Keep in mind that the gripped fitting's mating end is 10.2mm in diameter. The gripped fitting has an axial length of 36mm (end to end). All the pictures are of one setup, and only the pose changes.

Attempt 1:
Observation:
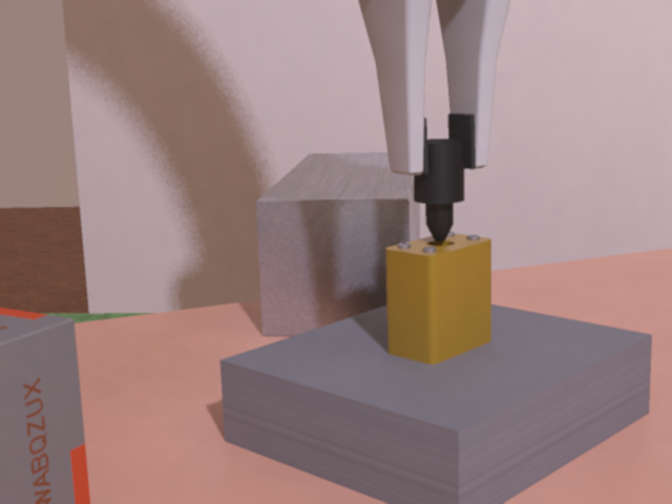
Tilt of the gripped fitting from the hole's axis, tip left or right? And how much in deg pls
0°
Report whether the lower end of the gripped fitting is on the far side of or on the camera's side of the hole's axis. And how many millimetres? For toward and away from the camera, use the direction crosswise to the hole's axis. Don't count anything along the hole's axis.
0.1 mm to the far side
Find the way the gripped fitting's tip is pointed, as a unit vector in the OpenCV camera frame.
[0.03, 0.98, 0.21]

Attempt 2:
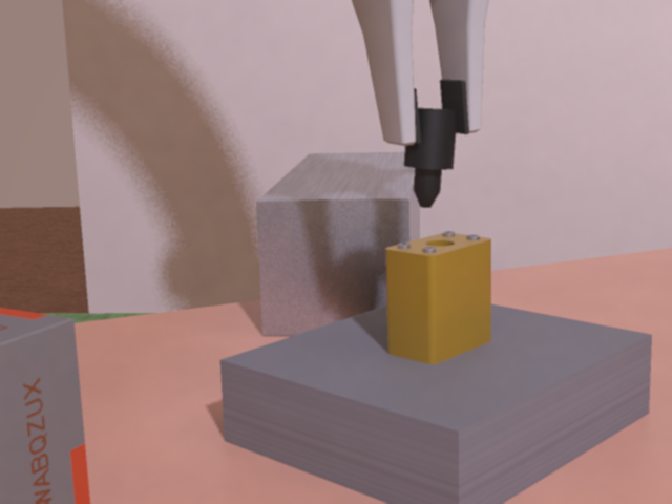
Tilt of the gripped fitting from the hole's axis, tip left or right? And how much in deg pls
5° left
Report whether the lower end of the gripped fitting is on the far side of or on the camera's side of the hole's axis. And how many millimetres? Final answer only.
7.8 mm to the far side
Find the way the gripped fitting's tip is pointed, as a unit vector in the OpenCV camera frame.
[-0.06, 0.98, 0.17]

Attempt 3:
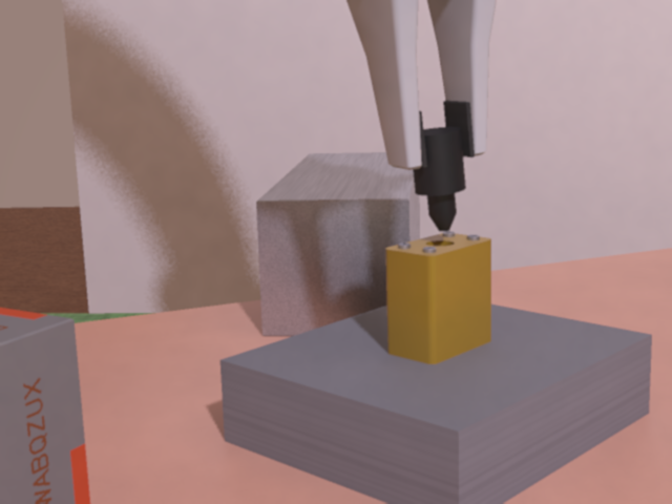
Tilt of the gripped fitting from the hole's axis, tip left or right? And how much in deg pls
5° right
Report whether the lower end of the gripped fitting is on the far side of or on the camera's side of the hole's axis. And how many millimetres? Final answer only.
1.9 mm to the camera's side
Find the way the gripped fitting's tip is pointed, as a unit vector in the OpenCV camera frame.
[0.12, 0.96, 0.25]

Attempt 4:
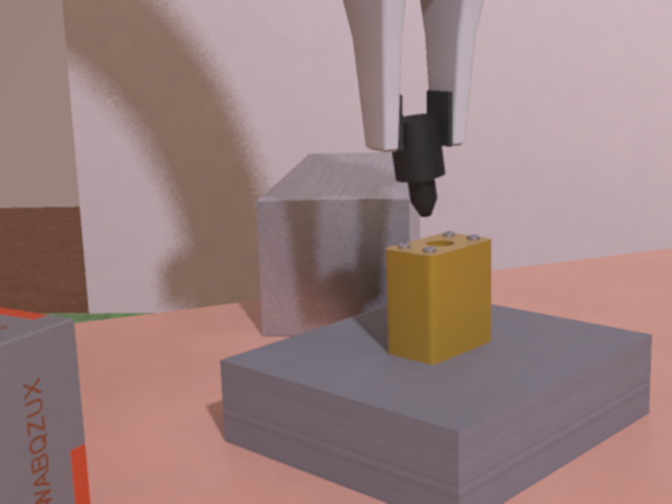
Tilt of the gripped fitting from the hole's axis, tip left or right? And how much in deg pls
7° right
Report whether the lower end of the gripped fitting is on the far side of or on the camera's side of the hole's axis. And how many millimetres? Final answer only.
2.8 mm to the far side
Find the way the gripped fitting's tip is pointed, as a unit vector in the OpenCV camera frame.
[0.15, 0.95, 0.26]
